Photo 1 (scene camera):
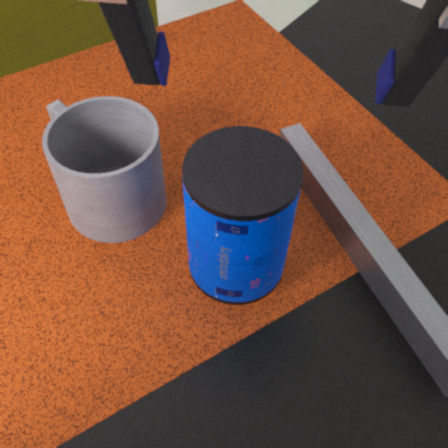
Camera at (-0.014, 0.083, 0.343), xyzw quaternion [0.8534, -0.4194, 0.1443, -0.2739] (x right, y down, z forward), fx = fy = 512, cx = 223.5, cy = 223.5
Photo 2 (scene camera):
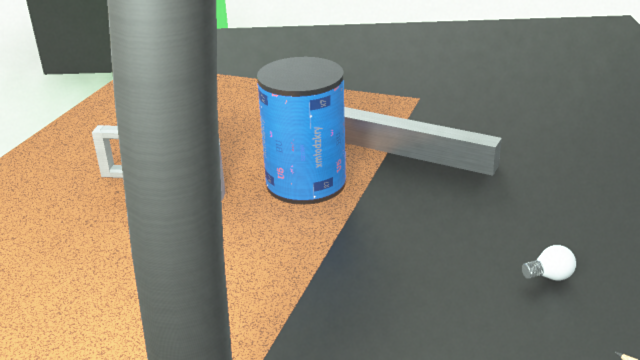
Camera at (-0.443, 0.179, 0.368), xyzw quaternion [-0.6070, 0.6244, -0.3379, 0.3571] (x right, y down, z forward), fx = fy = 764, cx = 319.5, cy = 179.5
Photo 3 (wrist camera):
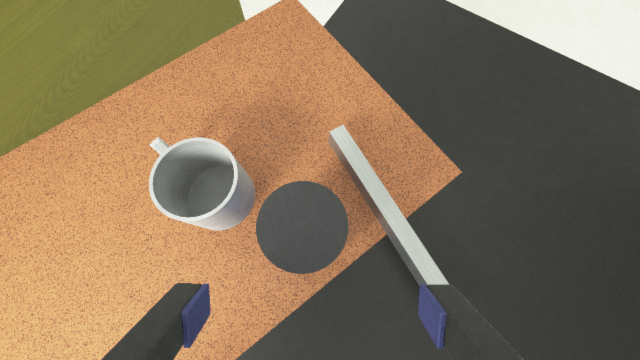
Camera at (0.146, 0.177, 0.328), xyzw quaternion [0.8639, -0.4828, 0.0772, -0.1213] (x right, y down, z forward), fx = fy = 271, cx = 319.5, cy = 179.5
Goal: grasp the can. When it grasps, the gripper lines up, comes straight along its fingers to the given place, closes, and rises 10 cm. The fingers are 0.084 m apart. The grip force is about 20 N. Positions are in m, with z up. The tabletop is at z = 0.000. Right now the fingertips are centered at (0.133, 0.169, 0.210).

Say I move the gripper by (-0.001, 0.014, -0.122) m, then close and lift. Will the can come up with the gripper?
No.
